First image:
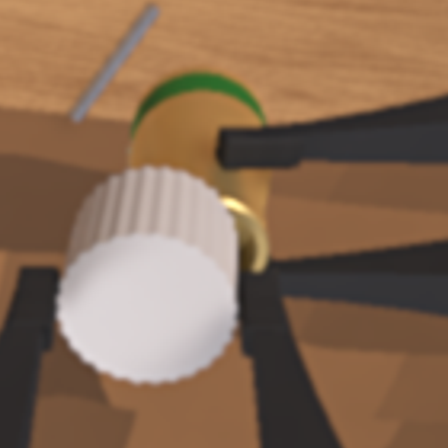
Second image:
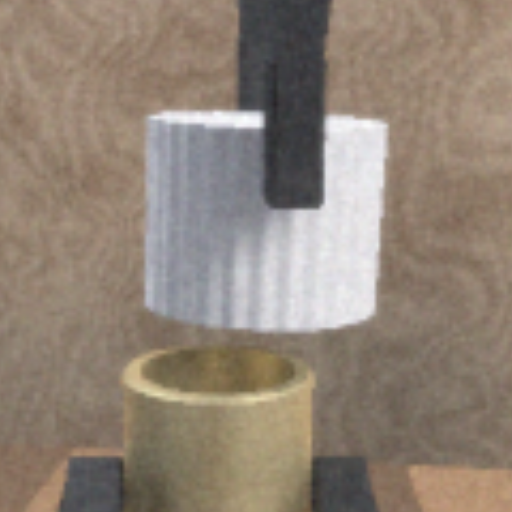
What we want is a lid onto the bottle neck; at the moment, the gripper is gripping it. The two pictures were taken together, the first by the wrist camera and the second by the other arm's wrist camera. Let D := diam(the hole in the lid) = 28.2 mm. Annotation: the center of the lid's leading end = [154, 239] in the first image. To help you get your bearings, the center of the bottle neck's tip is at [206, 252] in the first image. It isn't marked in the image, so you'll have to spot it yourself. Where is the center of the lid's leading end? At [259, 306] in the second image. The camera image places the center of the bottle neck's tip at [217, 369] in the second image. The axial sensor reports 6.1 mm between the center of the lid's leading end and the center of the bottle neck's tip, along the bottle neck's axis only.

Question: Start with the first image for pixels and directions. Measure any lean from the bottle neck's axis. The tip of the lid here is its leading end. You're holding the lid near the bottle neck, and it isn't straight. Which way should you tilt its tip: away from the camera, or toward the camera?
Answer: toward
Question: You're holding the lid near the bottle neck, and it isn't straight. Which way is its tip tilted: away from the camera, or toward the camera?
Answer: away
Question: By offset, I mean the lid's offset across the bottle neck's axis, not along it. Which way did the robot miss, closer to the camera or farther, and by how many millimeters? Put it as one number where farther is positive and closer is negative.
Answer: -7.6 mm
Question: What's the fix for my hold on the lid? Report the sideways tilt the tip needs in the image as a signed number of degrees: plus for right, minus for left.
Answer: -3°
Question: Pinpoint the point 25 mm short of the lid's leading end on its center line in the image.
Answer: [146, 307]
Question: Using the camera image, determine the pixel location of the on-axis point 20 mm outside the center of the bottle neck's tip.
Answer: [210, 307]
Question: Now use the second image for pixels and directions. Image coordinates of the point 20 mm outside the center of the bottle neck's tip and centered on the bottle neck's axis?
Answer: [217, 226]
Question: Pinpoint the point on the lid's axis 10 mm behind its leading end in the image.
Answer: [262, 237]
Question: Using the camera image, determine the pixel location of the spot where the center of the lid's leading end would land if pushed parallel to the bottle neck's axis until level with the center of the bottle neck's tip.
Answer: [258, 345]
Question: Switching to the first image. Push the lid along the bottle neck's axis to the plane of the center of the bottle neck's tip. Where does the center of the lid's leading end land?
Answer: [155, 224]
